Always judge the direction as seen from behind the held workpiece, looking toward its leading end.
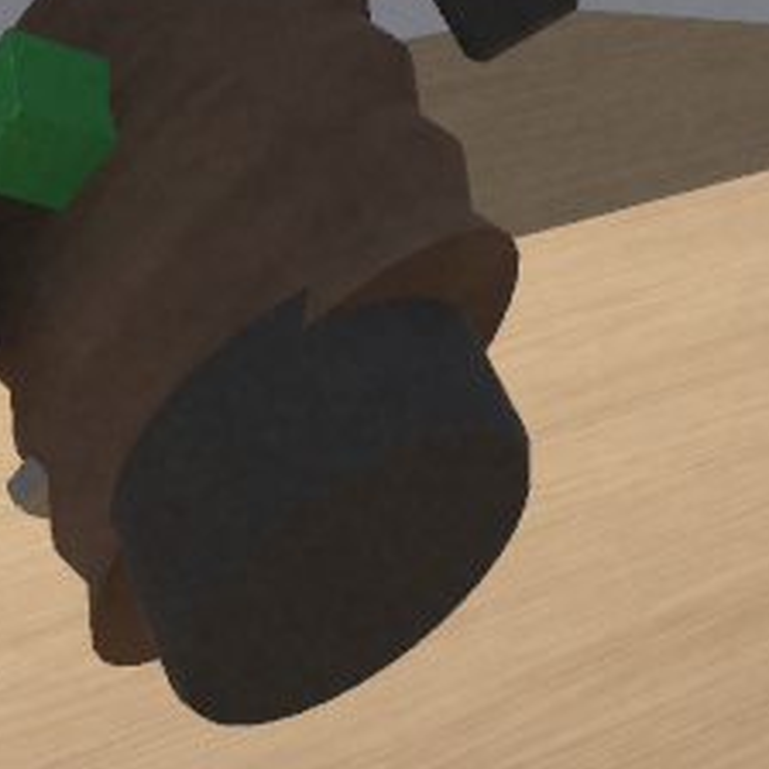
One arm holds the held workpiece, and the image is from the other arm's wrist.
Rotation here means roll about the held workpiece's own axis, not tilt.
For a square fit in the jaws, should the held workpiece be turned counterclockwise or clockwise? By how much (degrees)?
Counterclockwise, 27.4°
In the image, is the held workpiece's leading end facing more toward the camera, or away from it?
Toward
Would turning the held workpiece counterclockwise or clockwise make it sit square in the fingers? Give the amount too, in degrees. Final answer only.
Counterclockwise, 27.4°
